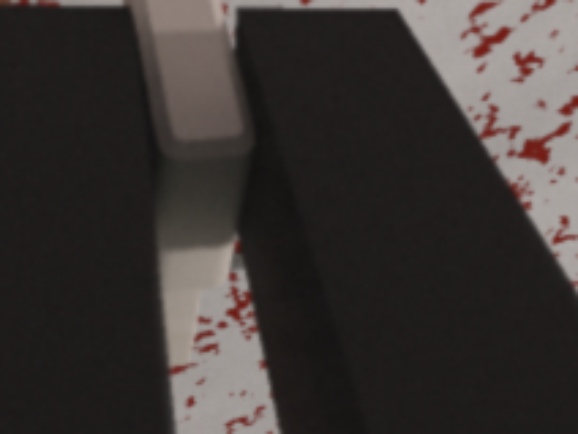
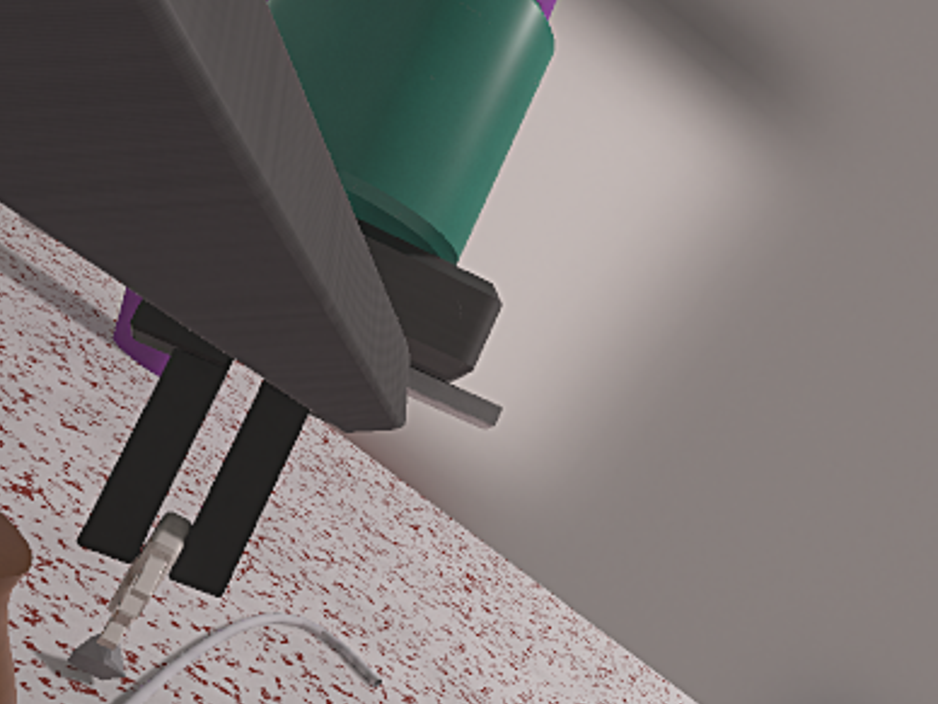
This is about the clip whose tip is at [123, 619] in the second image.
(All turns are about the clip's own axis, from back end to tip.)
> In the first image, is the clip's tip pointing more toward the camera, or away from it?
Away
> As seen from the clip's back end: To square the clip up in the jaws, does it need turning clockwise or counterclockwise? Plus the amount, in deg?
6° clockwise
